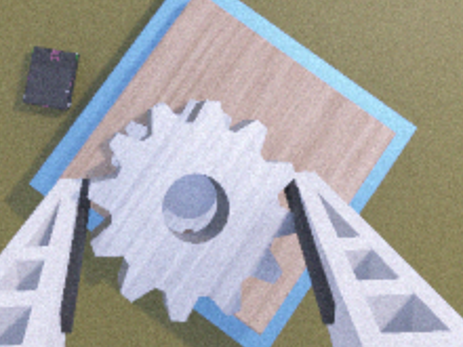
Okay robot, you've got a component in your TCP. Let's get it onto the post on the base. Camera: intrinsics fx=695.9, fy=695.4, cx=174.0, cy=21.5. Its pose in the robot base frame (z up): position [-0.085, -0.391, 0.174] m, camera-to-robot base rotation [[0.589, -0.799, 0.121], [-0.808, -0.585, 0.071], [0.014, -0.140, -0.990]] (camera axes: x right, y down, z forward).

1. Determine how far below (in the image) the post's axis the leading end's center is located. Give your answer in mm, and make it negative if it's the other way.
2
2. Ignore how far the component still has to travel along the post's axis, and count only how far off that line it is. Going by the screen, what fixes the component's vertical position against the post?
Bring it higher
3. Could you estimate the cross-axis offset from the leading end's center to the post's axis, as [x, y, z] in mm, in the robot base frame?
[2.1, 0.8, 0.0]
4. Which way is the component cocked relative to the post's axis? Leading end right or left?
Left
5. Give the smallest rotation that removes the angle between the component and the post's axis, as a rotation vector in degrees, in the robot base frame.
[-5, -4, 0]
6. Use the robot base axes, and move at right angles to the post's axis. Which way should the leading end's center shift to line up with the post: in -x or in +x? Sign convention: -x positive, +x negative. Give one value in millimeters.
-2
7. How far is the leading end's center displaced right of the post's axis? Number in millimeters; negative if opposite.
-1
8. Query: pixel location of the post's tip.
(189, 189)
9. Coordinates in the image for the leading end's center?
(186, 200)
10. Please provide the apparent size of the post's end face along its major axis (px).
59
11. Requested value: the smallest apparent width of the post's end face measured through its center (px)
57
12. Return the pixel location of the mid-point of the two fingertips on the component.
(187, 184)
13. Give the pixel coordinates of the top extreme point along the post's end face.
(188, 160)
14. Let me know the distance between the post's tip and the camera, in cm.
15.6 cm
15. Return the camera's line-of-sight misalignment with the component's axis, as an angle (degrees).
10
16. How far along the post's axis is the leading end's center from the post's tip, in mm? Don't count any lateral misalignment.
Unclear from nearly end-on: probably 0 to 11 mm. A side view would settle it.
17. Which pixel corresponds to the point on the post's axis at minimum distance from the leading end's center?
(189, 190)
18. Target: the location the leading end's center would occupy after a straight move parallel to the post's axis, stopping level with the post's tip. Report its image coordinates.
(186, 199)
